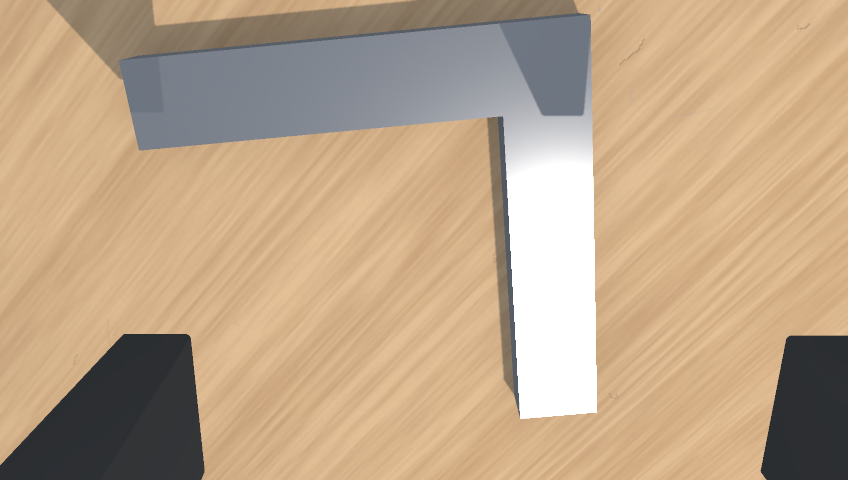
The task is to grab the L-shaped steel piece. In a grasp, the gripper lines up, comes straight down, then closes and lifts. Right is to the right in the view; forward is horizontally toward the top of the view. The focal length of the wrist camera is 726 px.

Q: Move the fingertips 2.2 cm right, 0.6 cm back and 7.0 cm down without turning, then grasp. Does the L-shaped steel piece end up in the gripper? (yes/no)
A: no
